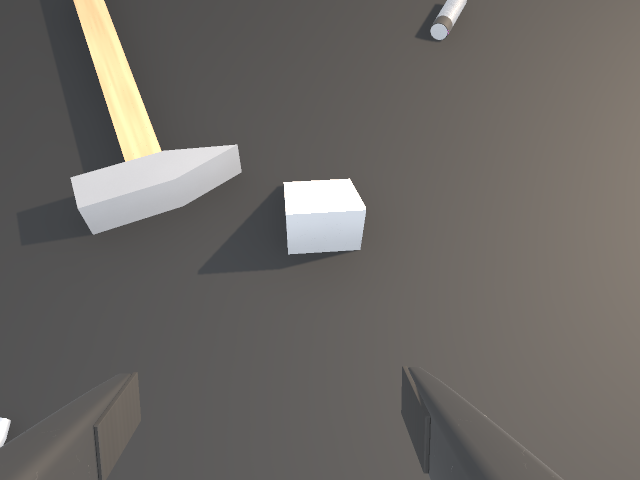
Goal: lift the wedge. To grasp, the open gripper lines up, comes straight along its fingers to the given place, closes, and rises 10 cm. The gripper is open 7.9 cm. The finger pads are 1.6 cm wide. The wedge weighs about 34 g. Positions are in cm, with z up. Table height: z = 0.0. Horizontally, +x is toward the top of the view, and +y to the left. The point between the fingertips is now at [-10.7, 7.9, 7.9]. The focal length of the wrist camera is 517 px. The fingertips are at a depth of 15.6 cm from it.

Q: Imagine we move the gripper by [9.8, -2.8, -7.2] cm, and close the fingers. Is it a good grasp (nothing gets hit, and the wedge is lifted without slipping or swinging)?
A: No.
